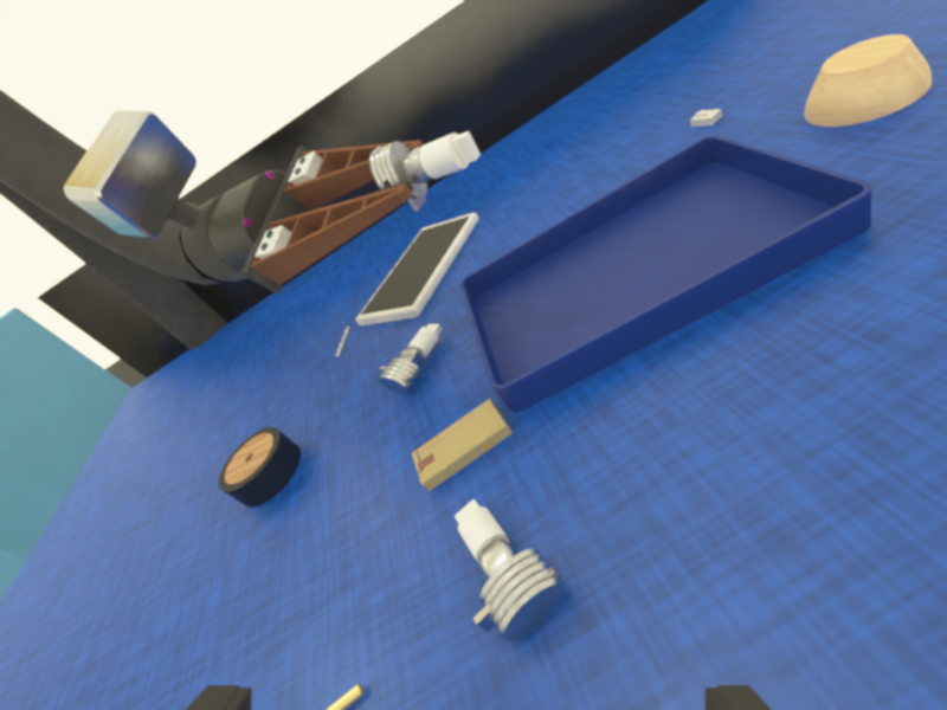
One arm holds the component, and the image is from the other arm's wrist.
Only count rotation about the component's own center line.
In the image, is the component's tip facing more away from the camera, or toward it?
Toward
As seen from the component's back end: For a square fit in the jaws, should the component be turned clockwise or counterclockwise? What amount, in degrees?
Clockwise, 19 degrees
